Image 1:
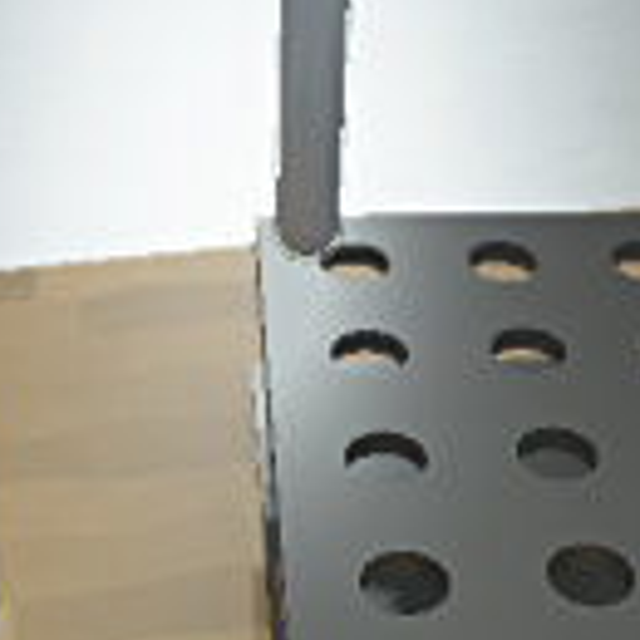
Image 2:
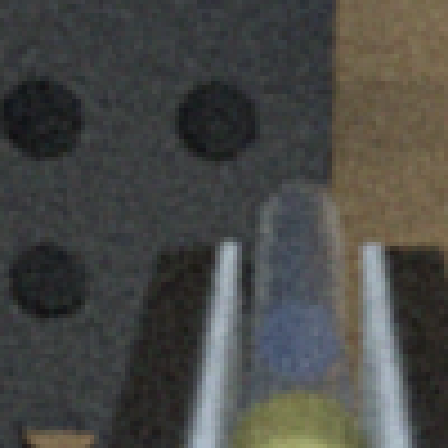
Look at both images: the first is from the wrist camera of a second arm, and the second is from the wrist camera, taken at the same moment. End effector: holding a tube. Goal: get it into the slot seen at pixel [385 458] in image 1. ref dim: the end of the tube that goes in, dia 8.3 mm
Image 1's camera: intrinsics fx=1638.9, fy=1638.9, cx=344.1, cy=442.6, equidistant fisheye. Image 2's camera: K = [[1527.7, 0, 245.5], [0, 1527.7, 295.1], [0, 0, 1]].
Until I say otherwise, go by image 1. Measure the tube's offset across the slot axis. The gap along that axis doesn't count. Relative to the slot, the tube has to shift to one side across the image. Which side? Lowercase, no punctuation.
right
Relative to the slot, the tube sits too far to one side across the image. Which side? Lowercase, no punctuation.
left
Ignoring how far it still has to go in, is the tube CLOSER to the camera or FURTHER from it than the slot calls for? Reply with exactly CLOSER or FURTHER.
FURTHER
